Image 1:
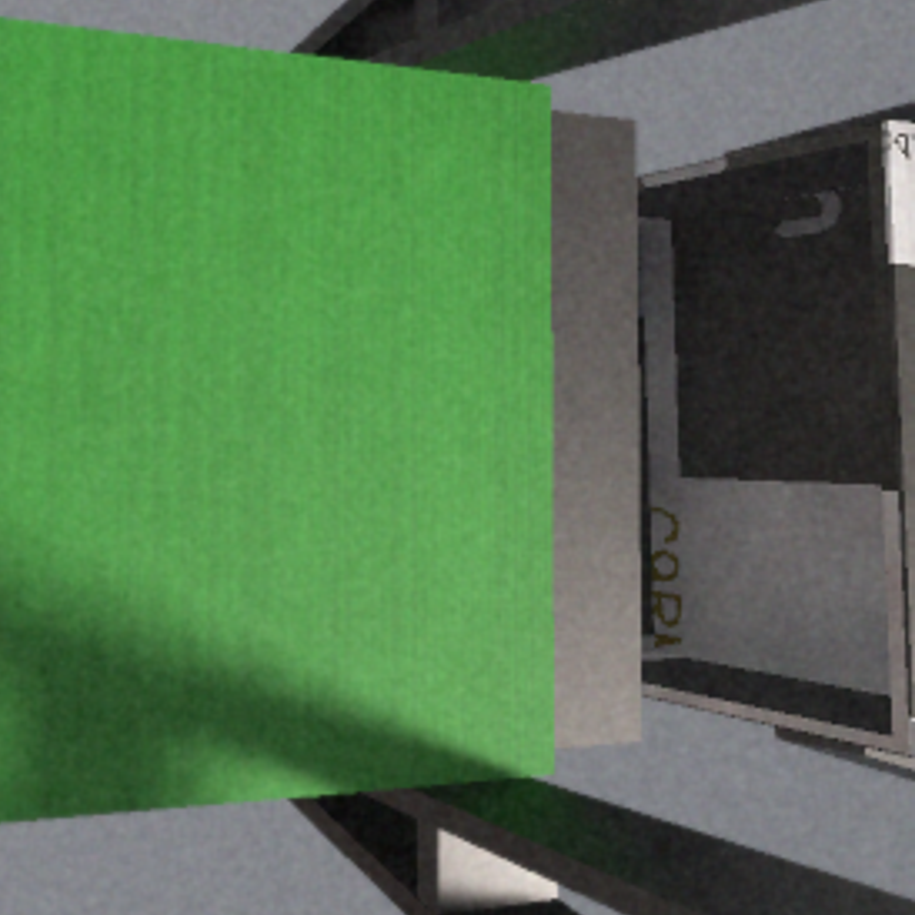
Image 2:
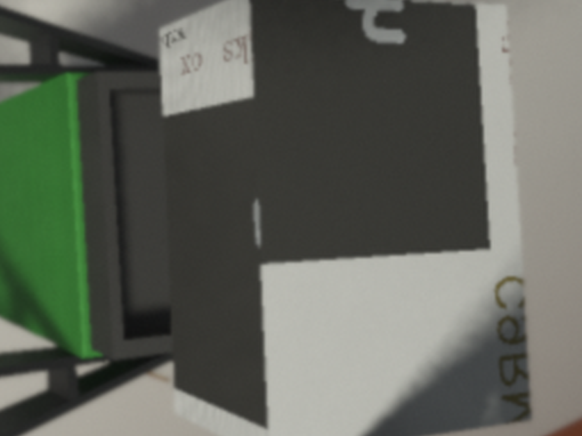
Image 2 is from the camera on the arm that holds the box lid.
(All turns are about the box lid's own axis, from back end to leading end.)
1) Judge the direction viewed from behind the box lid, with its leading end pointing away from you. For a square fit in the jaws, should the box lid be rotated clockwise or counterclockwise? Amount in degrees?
clockwise, 3.1°
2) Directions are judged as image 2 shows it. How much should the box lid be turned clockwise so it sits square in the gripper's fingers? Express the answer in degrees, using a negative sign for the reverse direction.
3.1
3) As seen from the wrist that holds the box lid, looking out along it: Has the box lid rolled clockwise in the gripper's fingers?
no
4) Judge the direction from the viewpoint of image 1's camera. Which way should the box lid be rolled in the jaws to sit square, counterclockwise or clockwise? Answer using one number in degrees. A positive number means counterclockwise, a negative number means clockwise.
3.1
